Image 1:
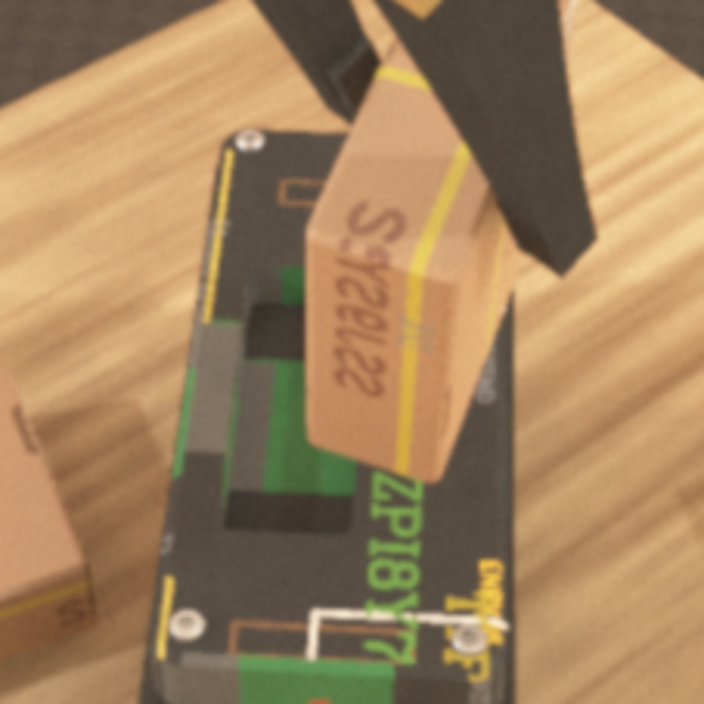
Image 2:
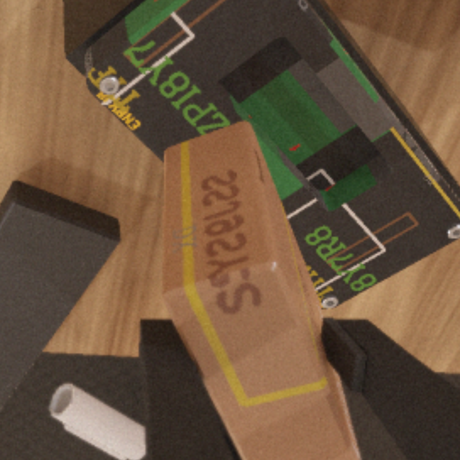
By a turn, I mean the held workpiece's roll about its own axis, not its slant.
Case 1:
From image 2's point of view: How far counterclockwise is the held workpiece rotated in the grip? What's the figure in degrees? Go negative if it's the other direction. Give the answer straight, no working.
26.5
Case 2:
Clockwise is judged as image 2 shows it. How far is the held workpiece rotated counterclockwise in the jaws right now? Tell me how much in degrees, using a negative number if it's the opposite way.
26.5
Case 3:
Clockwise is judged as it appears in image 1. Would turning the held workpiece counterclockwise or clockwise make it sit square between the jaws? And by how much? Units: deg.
Clockwise, 26.5°
